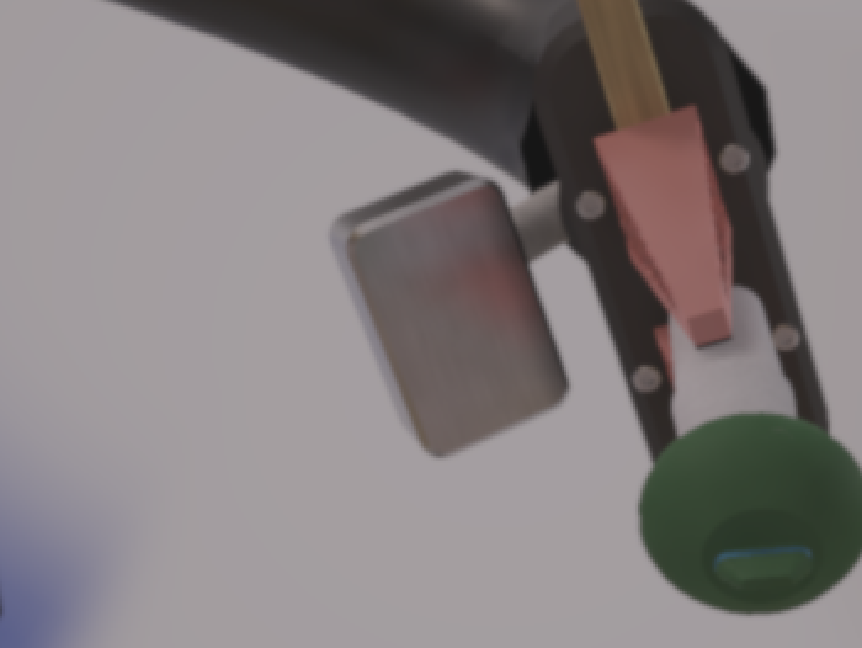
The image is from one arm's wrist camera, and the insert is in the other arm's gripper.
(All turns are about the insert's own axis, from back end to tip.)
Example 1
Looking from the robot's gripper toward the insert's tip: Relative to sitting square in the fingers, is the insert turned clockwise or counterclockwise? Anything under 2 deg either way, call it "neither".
counterclockwise
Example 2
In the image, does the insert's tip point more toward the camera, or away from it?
toward
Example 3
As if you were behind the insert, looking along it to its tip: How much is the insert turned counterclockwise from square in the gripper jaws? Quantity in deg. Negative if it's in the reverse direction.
+10.4
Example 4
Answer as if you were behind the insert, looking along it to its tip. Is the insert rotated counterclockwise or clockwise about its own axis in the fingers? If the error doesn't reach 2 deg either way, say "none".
counterclockwise
